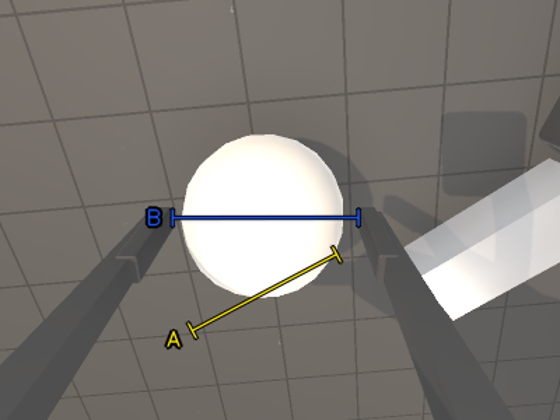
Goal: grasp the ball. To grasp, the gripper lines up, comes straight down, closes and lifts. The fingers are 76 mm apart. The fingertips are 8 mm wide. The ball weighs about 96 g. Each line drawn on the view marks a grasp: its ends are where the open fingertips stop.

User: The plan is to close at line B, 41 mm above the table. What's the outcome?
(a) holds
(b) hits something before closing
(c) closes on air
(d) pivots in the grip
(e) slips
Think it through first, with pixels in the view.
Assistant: Open fingertips: [172, 217] and [358, 217]
Way in: clear.
The fingers overlap it by 27 mm from their tips.
Width at the pads: 64 mm
Once gripped, the pads press on it about 10° from head-on.
Weight: about 96 g
Center of mass: [264, 212], 2 mm horizontally from the middle of where it's gripped
The pads can hold that.
Answer: a
